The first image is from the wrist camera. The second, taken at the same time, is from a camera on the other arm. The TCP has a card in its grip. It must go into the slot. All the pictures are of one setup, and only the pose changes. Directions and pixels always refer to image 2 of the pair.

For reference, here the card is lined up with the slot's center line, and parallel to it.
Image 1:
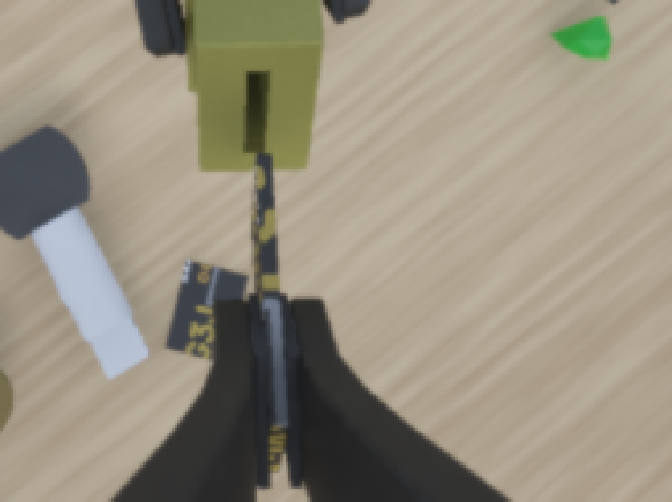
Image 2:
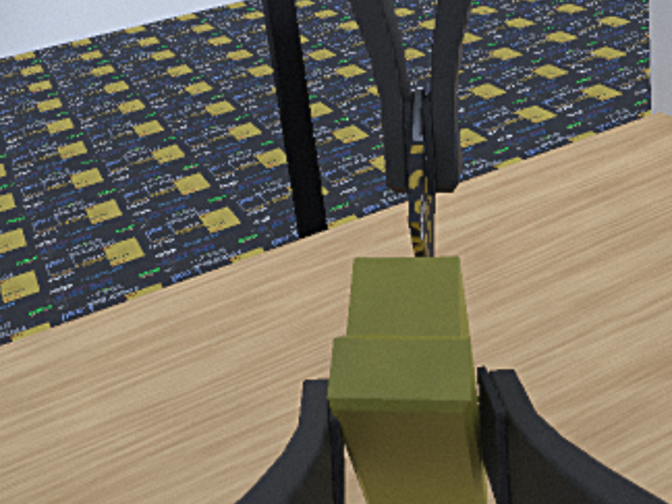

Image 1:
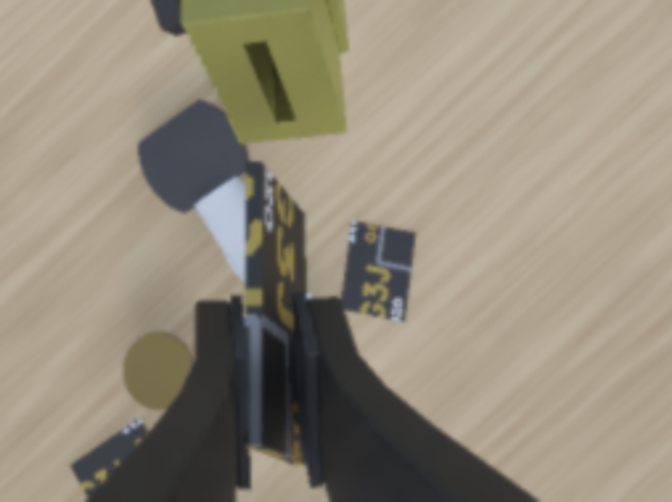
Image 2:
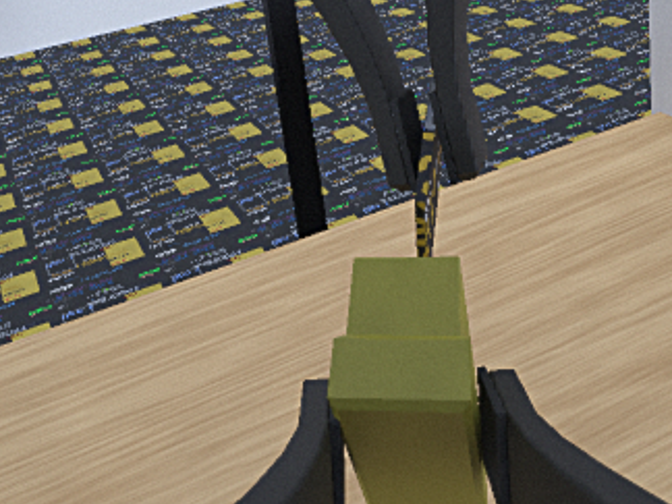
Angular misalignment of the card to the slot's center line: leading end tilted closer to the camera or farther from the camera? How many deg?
4 degrees closer
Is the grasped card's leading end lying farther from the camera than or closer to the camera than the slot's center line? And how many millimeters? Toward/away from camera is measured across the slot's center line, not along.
0.3 mm farther
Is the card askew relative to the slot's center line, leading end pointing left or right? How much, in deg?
4 degrees left
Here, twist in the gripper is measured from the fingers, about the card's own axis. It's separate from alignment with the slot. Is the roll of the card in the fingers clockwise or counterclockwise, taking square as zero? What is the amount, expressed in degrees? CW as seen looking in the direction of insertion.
17 degrees counterclockwise

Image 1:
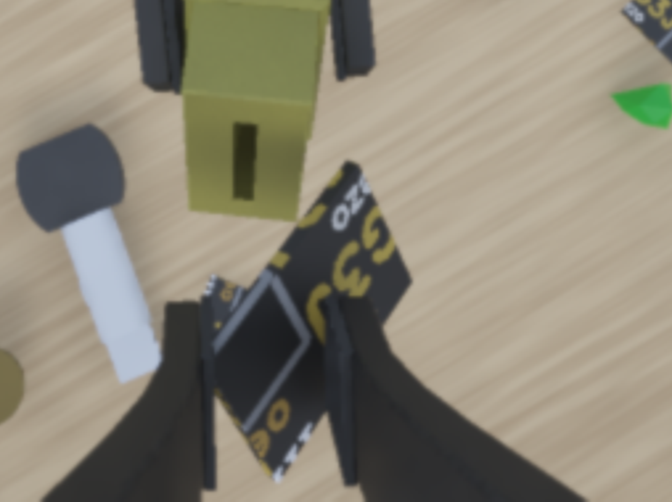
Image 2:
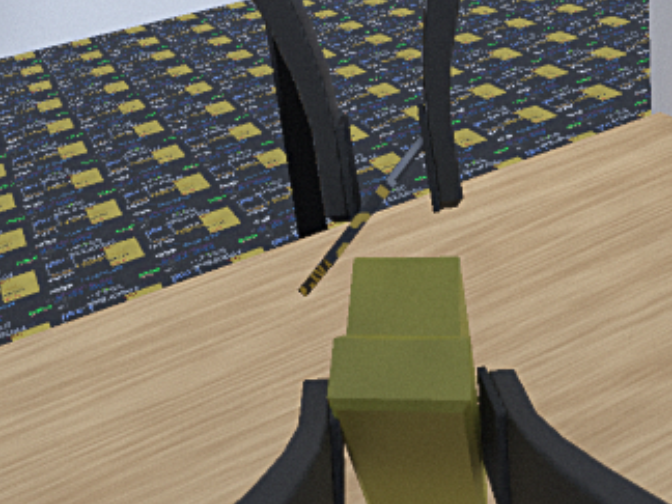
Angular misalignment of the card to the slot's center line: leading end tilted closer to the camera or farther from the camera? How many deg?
9 degrees farther
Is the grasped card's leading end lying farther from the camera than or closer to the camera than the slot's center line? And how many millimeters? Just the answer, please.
1.9 mm farther
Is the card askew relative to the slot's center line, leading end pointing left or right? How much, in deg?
30 degrees left
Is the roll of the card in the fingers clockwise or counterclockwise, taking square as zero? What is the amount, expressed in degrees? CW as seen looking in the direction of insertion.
27 degrees counterclockwise

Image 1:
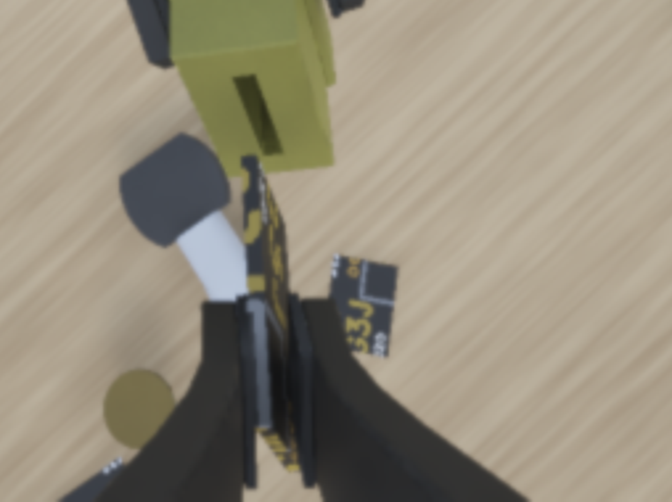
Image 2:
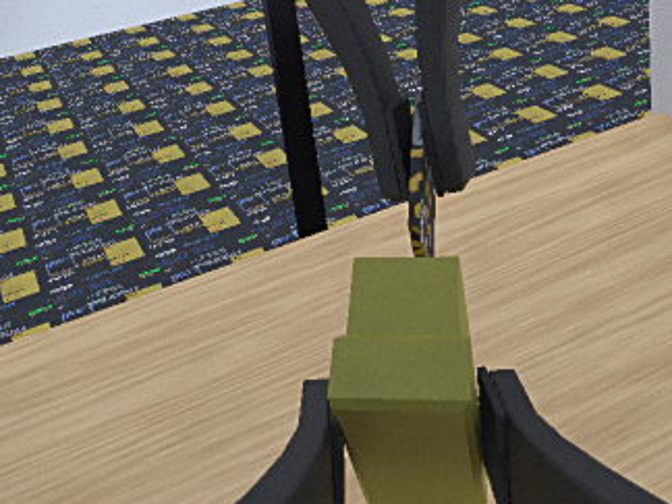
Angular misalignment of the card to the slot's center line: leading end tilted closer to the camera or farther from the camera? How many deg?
0 degrees
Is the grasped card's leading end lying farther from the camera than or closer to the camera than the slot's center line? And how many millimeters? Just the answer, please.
0.2 mm farther
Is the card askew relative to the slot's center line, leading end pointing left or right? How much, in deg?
0 degrees
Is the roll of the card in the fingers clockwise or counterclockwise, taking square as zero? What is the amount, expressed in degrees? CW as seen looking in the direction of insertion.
11 degrees counterclockwise

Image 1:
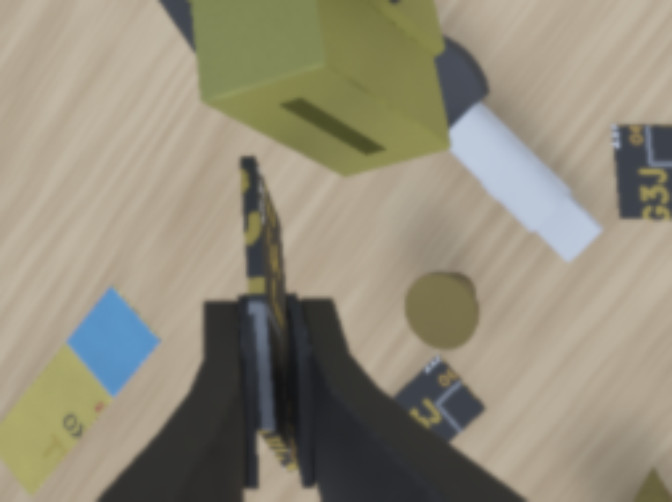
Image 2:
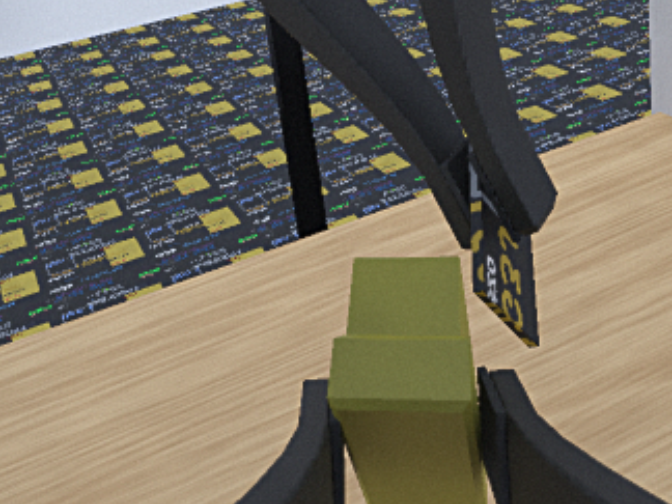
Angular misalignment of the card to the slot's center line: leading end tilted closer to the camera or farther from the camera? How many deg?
5 degrees farther
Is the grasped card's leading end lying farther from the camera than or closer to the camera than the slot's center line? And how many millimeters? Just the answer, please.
4.9 mm farther
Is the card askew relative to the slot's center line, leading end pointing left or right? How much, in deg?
1 degree right
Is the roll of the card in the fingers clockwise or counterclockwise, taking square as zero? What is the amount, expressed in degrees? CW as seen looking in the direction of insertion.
10 degrees counterclockwise
